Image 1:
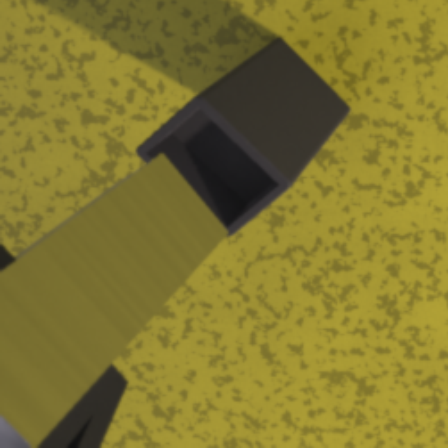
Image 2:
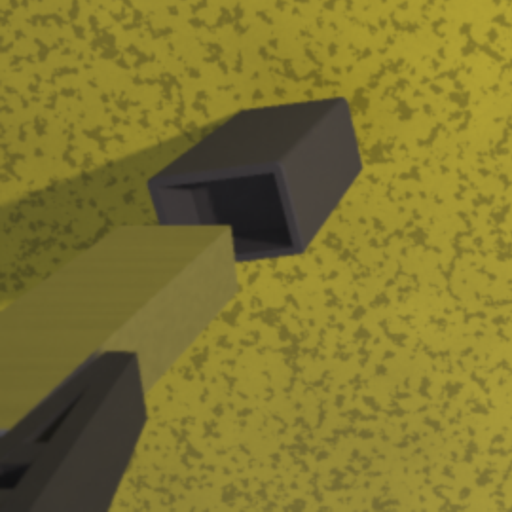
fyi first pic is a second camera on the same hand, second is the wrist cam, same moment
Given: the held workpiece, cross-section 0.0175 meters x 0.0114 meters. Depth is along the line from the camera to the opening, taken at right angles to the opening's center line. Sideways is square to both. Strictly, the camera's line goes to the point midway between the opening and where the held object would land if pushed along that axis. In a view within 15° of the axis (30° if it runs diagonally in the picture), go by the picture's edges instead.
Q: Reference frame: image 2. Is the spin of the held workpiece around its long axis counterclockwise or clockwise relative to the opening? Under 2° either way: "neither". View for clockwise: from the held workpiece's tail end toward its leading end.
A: Clockwise
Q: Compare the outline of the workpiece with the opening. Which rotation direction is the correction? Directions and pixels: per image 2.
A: Counterclockwise
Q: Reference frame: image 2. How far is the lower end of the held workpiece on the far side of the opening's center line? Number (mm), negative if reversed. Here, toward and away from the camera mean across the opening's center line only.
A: -0.5
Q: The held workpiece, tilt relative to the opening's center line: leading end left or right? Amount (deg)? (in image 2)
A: Right, 2.4°
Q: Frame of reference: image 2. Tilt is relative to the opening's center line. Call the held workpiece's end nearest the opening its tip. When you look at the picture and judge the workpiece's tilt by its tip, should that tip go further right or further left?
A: The tip should go further left.
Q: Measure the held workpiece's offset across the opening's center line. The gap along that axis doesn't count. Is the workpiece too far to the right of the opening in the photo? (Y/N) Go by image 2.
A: N
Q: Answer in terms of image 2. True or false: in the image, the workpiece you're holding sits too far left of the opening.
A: True
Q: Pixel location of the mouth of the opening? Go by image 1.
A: (212, 169)
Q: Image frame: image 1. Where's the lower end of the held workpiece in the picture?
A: (170, 209)
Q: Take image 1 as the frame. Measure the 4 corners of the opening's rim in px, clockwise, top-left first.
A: (145, 153), (198, 106), (279, 184), (227, 228)
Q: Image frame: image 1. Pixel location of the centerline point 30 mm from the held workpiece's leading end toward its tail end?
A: (41, 324)
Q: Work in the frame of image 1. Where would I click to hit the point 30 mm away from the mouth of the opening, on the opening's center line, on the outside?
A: (113, 263)
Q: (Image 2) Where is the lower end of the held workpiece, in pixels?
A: (180, 258)
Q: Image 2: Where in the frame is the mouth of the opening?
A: (226, 217)
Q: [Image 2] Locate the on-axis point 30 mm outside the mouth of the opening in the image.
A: (128, 316)
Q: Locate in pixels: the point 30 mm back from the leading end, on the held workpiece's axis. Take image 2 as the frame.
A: (42, 380)
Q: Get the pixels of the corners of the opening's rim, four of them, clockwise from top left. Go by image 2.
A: (156, 187), (273, 172), (293, 247), (180, 261)
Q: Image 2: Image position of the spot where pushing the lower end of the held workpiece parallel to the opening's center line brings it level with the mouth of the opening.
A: (225, 213)
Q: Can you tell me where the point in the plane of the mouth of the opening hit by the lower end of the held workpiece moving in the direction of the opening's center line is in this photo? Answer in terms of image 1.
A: (215, 166)
